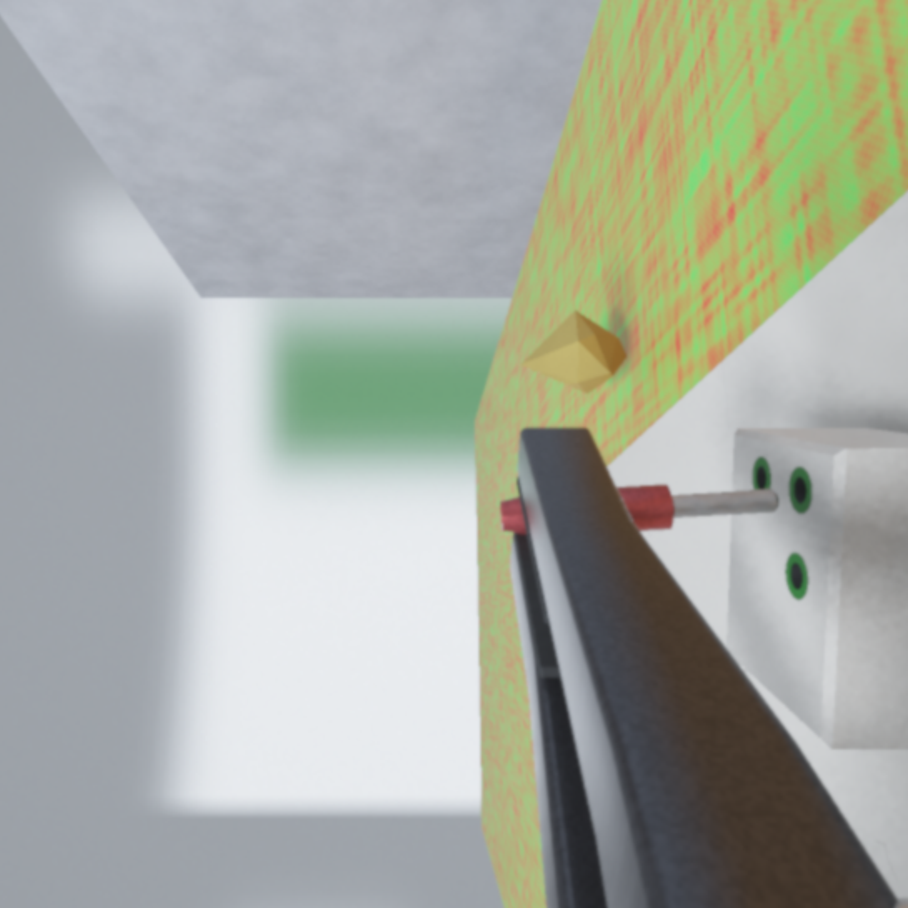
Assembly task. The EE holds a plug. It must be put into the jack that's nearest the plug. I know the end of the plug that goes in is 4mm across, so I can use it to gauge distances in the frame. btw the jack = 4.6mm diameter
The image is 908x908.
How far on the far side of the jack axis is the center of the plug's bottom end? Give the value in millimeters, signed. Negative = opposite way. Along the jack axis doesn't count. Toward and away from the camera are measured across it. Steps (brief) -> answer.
Tip at [775, 500], jack at [800, 490]
Gap along the axis ≈ 3.7 mm
Pushed straight in, it lands at [797, 500]
Its miss has a component of 3.6 px farther from the camera
Scale that way ≈ 2.91 px/mm
Offset = 3.6 / 2.91 = 1.2 mm
Answer: 1.2

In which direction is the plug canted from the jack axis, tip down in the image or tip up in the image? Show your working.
Tip at [775, 500]
30 mm back along its center line: [596, 510]
If it were straight, that would be at [598, 500]
The difference has a component of 10.2 px down in the image
At about 5.88 px/mm, that's 10.2 / 5.88 = 1.7 mm
Its rear end leans asin(1.7 / 30) = 3° that way, so its tip points up in the image
Answer: up

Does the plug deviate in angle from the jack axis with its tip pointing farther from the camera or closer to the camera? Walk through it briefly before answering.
Tip at [775, 500]
30 mm back along its center line: [596, 510]
If it were straight, that would be at [598, 500]
The difference has a component of 2.7 px farther from the camera
At about 1.36 px/mm, that's 2.7 / 1.36 = 2.0 mm
Its rear end leans asin(2.0 / 30) = 4° that way, so its tip points closer to the camera
Answer: closer
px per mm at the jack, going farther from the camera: 2.9
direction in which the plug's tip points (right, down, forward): [1.00, -0.06, -0.06]
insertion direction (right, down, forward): [1.00, 0.00, 0.00]
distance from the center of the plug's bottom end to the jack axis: 2.1 mm
